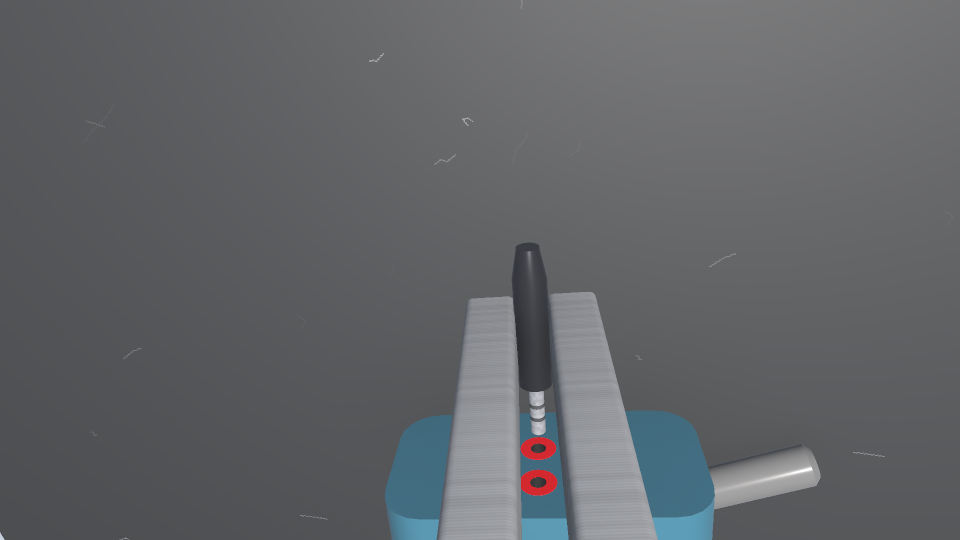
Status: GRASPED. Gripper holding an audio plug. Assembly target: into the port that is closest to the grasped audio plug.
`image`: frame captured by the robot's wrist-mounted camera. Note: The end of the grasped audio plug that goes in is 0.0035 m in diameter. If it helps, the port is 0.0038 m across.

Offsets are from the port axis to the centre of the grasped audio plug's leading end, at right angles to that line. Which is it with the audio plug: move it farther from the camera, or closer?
Move it farther from the camera, 2.9 mm.
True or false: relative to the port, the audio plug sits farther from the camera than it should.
False
